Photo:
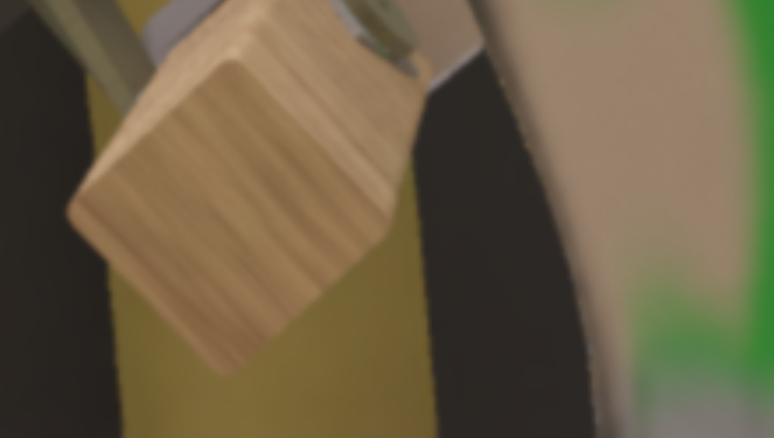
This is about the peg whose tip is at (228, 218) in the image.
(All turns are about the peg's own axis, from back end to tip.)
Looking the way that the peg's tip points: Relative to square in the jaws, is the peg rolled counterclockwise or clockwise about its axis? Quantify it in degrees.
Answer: 2° clockwise

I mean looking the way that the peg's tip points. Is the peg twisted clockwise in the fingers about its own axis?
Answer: yes
